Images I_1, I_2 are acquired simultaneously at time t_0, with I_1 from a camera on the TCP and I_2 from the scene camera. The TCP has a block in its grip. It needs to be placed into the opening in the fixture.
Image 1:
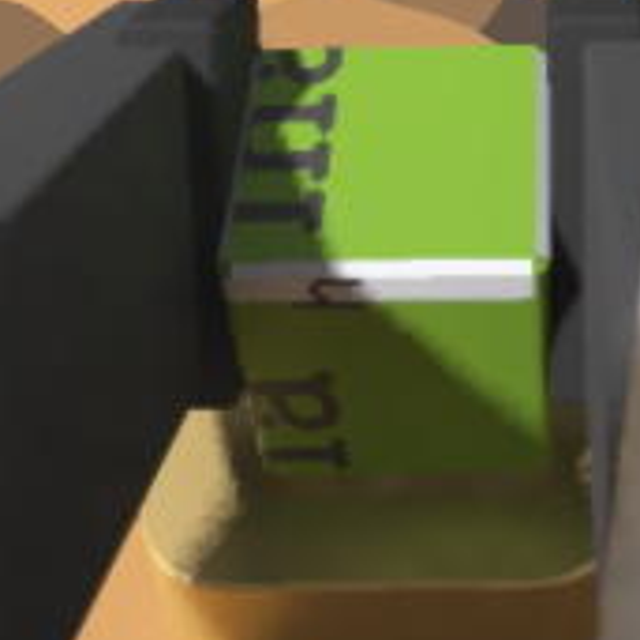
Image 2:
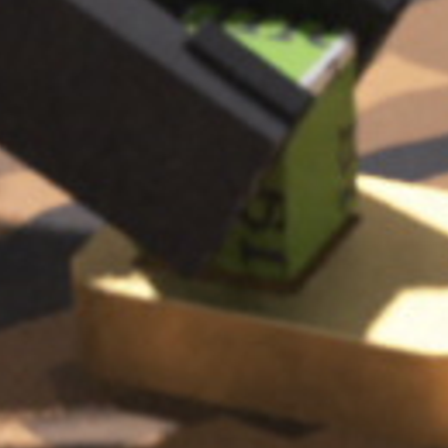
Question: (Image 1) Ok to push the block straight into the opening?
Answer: Yes. It's lined up and straight, so slide it straight in.
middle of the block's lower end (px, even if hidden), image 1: (415,359)
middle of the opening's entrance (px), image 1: (415,372)
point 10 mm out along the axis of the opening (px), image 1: (406,287)
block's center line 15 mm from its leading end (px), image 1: (400,225)
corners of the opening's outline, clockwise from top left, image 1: (291,265), (554,262), (556,493), (259,497)
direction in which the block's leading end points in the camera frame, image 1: [0.01, 0.72, 0.69]
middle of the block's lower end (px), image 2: (246,228)
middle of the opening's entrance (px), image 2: (247,240)
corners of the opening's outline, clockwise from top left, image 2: (203,184), (366,214), (293,298), (126,266)
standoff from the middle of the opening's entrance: 1.6 mm
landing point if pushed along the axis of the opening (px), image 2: (247,240)
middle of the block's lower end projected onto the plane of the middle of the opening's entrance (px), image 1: (417,372)
